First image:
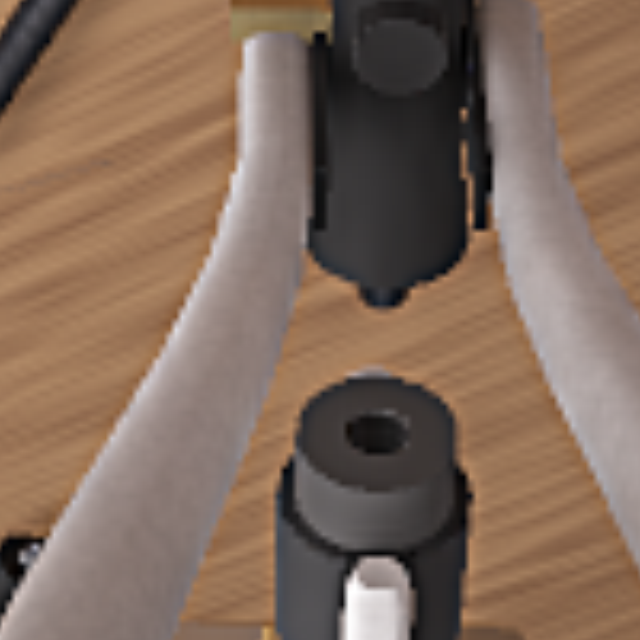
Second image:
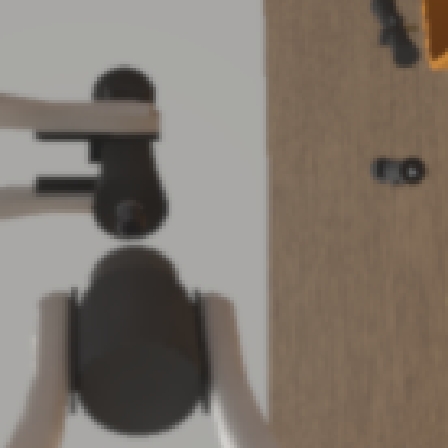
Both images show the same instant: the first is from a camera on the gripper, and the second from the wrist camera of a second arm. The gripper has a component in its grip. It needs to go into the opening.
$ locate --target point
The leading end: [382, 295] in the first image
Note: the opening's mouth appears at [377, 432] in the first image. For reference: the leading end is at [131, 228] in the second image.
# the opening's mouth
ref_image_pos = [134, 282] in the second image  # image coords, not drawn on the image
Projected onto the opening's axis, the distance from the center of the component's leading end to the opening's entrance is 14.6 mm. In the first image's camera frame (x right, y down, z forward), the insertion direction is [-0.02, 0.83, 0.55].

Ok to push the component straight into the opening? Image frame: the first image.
Yes. It's lined up and straight, so guide it straight in.
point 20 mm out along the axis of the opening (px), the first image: [386, 240]
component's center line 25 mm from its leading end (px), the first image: [395, 20]
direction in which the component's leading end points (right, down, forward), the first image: [-0.02, 0.83, 0.55]
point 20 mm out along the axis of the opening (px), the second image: [129, 210]
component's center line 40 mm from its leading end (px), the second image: [124, 113]
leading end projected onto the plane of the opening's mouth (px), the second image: [134, 283]
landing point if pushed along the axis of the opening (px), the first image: [376, 431]
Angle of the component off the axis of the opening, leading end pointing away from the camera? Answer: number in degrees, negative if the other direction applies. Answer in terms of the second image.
0
